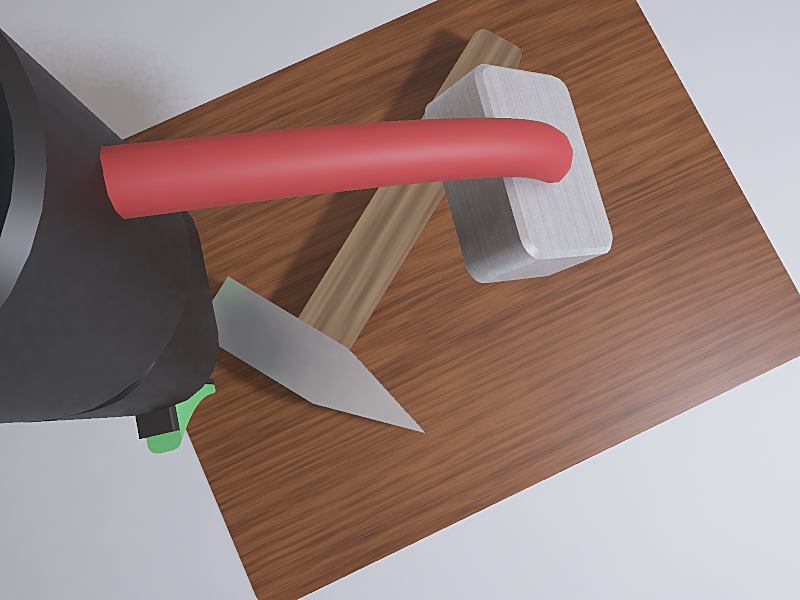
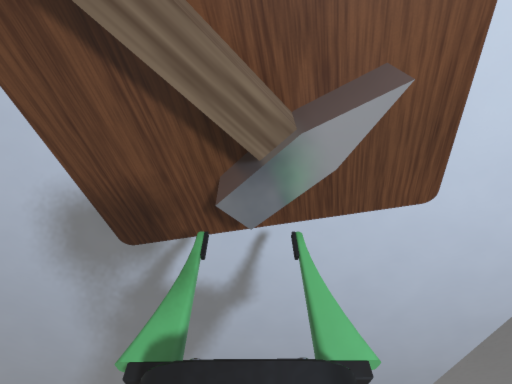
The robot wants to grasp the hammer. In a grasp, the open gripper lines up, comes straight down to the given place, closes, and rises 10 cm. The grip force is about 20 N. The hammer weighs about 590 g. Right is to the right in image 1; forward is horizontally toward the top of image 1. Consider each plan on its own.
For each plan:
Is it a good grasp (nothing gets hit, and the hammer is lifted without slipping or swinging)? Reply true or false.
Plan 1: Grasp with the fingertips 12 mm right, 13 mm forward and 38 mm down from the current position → false
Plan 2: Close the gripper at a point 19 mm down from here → false
